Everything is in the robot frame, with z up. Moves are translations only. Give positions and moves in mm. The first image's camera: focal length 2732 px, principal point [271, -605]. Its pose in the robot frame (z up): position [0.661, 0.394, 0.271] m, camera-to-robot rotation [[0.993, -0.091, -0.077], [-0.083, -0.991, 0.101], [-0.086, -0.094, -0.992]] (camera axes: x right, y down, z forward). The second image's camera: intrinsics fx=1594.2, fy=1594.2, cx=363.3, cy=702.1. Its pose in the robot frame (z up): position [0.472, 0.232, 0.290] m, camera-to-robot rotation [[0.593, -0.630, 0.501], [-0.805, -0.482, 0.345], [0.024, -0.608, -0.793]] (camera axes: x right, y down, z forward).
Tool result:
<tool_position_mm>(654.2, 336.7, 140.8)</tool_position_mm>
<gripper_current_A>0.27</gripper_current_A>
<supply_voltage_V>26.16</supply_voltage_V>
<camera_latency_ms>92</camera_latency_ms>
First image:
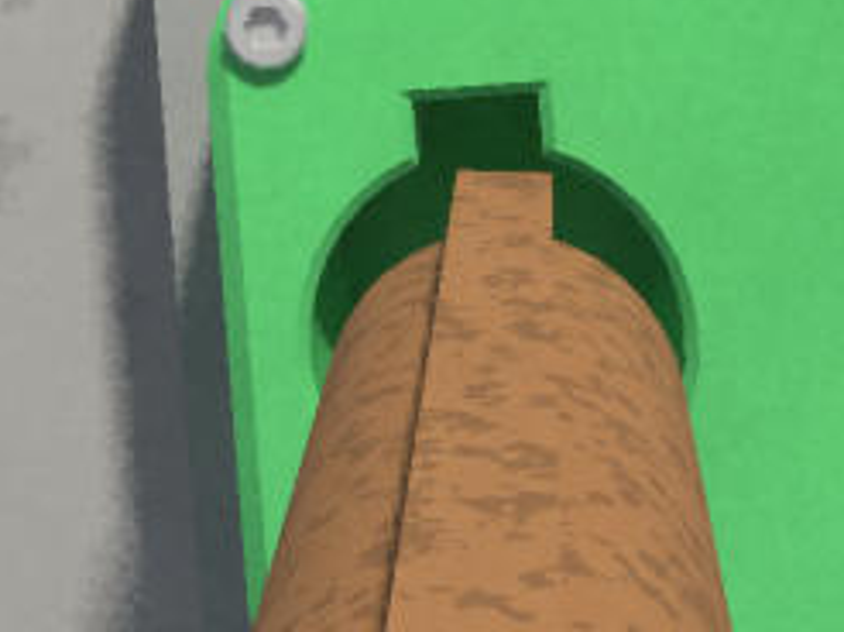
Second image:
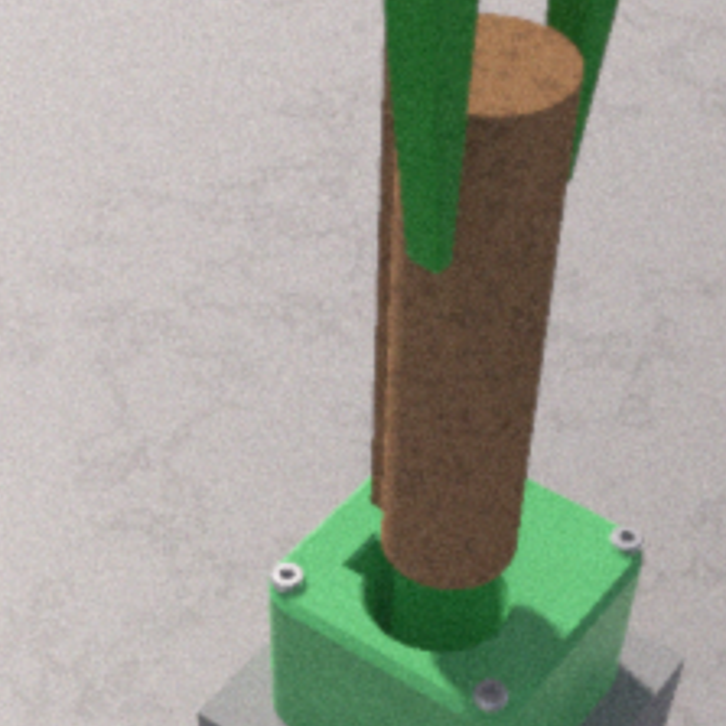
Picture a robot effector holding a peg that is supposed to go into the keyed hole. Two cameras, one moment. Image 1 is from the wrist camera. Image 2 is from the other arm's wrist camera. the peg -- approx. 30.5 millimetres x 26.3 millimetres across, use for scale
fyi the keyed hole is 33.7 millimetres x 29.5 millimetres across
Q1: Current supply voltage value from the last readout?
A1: 26.16 V
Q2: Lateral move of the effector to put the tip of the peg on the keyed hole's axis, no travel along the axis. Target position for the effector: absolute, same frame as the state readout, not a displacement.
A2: (653.7, 337.9, 140.8)
